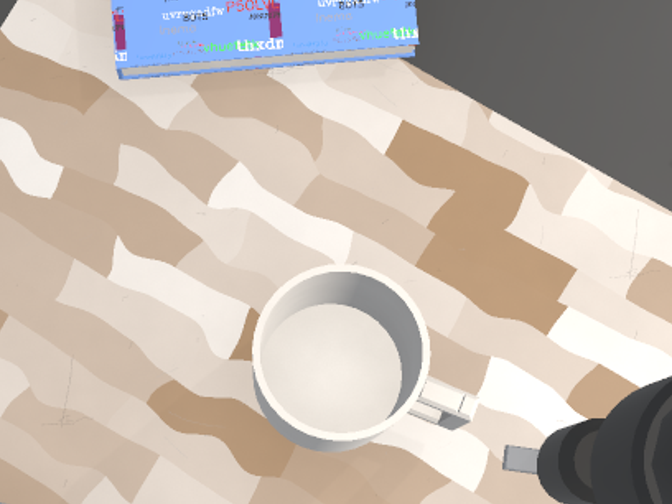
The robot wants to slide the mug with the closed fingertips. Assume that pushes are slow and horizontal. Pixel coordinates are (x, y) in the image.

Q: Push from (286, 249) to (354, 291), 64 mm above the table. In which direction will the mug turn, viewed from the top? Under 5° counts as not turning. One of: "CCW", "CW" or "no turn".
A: CW
